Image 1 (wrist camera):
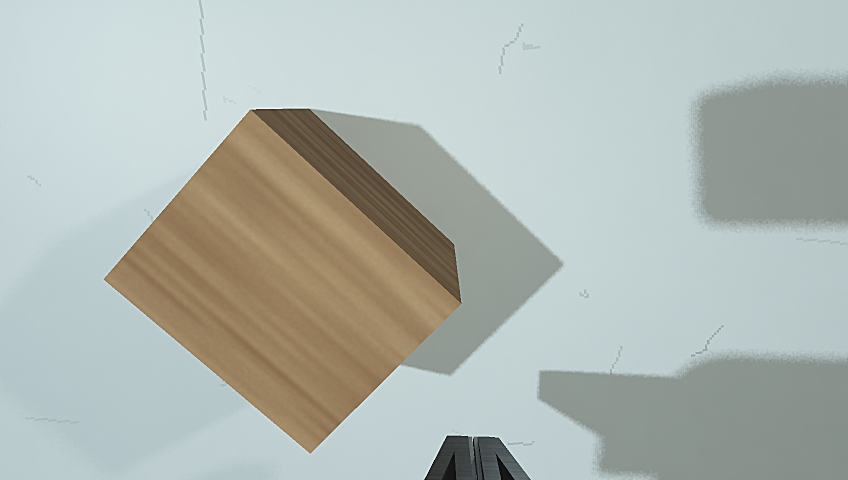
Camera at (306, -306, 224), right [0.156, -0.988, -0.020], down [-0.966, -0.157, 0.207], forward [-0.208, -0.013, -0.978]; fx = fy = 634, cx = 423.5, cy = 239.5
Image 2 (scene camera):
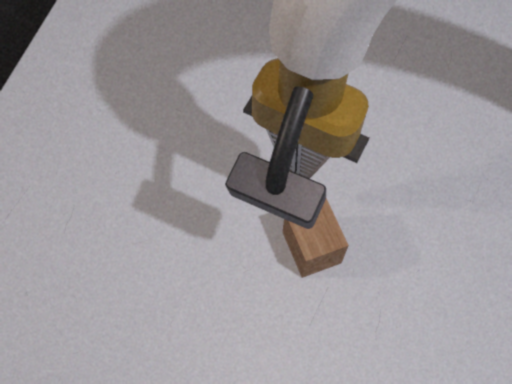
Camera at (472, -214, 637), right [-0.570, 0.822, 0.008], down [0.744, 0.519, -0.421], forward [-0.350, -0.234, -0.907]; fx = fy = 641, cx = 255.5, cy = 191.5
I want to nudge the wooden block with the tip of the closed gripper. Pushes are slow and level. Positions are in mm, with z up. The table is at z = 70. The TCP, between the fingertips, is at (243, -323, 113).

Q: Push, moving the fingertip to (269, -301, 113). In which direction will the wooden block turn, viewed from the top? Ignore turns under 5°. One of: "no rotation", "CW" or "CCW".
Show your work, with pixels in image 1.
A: The push goes from (471, 454) to (380, 308).
In image 1, it goes mostly up.
The center of mass is at (309, 258). Projected to the push's height, it's at (288, 283).
The push's line passes right of the center of mass.
Pushing up, right of the center of mass, turns it counterclockwise.
Answer: CCW

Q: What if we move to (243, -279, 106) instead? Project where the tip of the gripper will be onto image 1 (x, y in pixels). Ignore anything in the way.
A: (255, 402)

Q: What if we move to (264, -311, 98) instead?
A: (430, 317)
